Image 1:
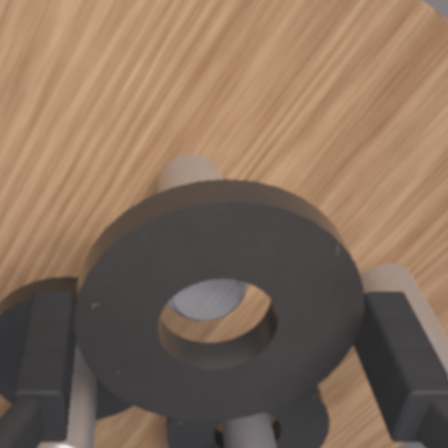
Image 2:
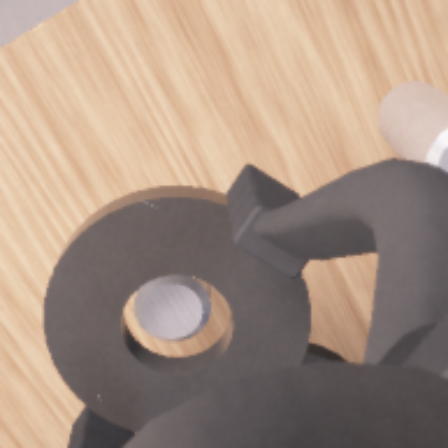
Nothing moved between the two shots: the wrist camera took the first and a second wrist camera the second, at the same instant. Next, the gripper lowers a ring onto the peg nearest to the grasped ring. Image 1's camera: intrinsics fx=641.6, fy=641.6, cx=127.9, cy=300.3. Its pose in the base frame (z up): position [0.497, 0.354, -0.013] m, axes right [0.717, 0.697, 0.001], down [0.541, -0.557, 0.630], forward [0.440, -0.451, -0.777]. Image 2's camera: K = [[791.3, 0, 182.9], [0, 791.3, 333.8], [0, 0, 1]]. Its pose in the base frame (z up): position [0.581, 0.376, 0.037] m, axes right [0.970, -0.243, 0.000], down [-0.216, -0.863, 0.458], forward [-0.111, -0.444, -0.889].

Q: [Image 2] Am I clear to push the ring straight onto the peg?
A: Yes. It's lined up and straight, so push it straight on.
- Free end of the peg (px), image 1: (206, 295)
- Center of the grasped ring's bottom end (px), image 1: (213, 300)
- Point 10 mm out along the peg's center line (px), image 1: (211, 330)
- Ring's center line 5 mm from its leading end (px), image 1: (216, 317)
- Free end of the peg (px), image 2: (172, 311)
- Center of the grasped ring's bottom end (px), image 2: (177, 310)
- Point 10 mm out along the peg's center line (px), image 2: (171, 333)
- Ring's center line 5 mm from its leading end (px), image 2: (177, 320)
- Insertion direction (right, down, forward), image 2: [0.00, -0.46, 0.89]
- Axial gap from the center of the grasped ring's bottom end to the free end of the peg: 0.9 mm
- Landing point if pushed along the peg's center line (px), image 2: (177, 308)
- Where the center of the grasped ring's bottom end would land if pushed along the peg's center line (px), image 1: (212, 297)
